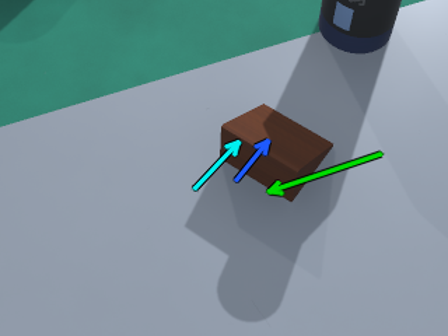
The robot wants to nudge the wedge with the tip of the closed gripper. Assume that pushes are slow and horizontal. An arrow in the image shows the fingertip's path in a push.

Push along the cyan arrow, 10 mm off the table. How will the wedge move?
It slides, and turns clockwise by about 25° (seen from above).
